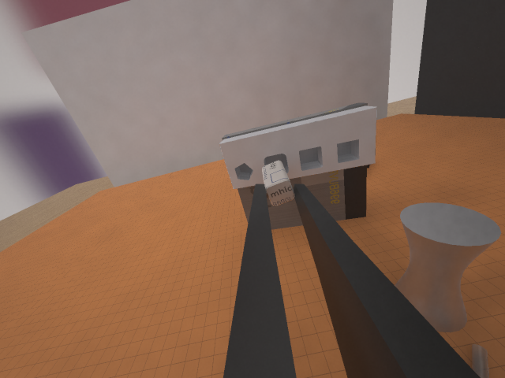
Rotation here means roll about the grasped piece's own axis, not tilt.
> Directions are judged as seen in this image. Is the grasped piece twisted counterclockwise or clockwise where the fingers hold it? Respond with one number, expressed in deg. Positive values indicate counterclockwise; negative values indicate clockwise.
24

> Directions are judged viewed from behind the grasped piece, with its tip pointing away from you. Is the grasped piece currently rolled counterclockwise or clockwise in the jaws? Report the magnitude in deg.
Counterclockwise, 24 degrees

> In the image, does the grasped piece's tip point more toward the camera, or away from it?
Away
